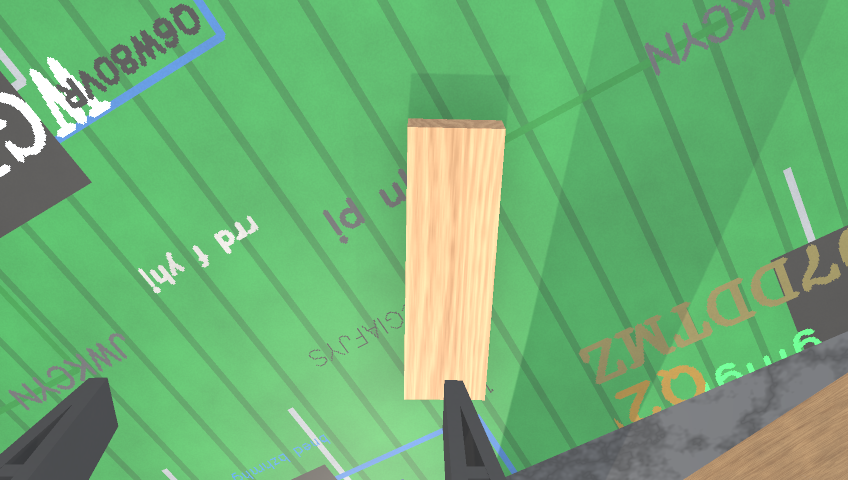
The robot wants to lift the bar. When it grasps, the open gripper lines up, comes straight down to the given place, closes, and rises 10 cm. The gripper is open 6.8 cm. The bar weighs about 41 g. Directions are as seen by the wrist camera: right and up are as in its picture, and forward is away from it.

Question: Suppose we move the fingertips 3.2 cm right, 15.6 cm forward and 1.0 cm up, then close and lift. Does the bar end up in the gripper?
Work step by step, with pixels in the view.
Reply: Open fingertips: (352, 291) and (505, 293)
Their height above the table: 0.9 cm
Way in: clear.
The fingers overlap it by 0.4 cm from their tips.
Width at the pads: 3.8 cm
Once gripped, the pads press on it head-on.
Weight: about 41 g
Center of mass: (449, 269), 1.0 cm horizontally from the middle of where it's gripped
The pads can hold that.
Answer: Yes

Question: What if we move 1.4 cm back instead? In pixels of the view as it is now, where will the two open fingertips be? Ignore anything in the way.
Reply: (79, 420) and (446, 422)

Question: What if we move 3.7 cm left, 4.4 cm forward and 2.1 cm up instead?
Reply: (54, 285) and (304, 287)

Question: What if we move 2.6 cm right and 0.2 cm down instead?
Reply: (237, 409) and (566, 411)

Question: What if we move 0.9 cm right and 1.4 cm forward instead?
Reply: (182, 386) and (481, 388)

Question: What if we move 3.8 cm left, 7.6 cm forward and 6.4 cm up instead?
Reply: (105, 145) and (317, 148)
